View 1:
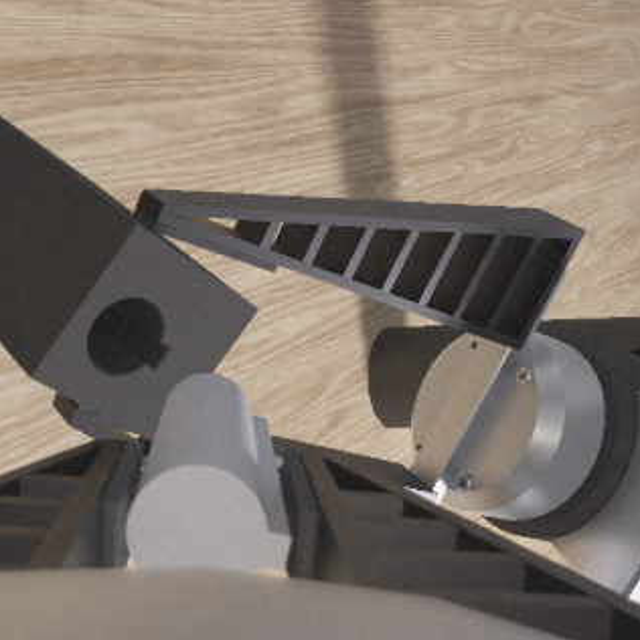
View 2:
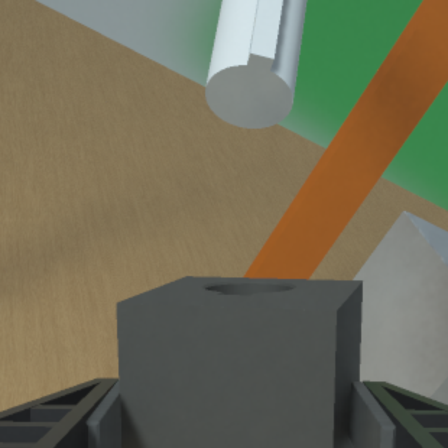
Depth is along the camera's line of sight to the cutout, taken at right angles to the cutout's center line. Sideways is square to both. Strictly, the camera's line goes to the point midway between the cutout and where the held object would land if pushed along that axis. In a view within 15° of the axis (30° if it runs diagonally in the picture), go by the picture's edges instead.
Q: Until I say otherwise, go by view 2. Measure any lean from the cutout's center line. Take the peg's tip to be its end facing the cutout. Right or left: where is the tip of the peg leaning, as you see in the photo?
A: left

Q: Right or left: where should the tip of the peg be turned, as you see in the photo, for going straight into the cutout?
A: right

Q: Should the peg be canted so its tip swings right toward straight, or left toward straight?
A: Right

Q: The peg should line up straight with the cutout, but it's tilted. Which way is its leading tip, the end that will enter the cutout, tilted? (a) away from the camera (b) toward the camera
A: b
